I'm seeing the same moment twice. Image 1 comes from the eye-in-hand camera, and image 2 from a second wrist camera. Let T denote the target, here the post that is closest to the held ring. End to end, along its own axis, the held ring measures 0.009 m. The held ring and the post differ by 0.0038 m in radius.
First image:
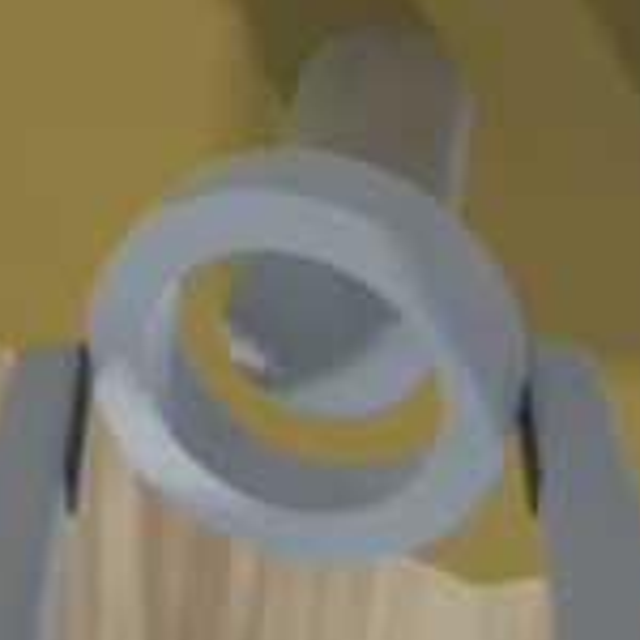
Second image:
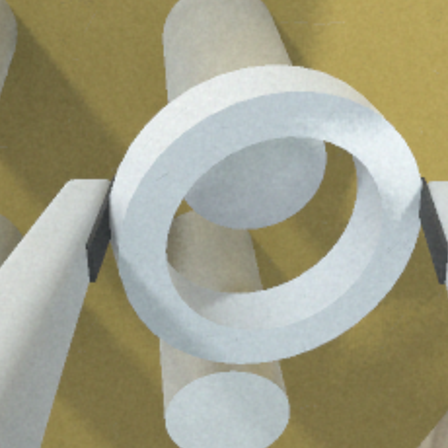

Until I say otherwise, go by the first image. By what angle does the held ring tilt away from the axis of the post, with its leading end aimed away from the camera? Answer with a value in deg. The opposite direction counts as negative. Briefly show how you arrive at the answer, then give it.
If it were straight, the held ring would be seen about 34° from end-on
It's seen about 37° from end-on
Its tail end leans 37 - 34 = 3° farther from the camera, so its leading end points closer to the camera
Final answer: -3
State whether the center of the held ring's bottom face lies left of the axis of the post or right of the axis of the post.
left
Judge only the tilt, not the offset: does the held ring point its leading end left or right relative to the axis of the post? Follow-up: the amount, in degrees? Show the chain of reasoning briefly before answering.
Leading end at (317, 338)
10 mm back along its center line: (284, 396)
If it were straight, that would be at (302, 399)
The difference has a component of 18.0 px left
At about 11.18 px/mm, that's 18.0 / 11.18 = 1.6 mm
Its tail end leans asin(1.6 / 10) = 9° that way, so its leading end points right
Final answer: right, 9°
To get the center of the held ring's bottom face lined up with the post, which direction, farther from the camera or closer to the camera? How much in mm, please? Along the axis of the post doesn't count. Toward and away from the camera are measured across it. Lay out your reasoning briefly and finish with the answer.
The first image: leading end at (317, 338), post at (328, 327)
The second image: leading end at (258, 205), post at (251, 164)
Let g be the gap along the axis, d the offset away from the first image's camera, and s the offset to the right in the first image
s ≈ -0.7 mm
In the first image it looks 1.2 mm out along the axis: 0.56 g + 0.83 d = 1.2
In the second image it looks 5.5 mm out along the axis: 0.49 g - 0.8 d - 0.35 s = 5.5
Solving: g = 6.2 mm, d = -2.8 mm
Final answer: farther, 2.8 mm
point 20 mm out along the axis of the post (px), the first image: (297, 449)
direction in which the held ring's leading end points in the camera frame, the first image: [0.31, -0.39, 0.87]
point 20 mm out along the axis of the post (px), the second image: (271, 245)
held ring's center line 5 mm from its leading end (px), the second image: (269, 224)
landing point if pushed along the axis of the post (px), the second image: (252, 182)
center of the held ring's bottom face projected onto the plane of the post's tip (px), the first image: (327, 303)
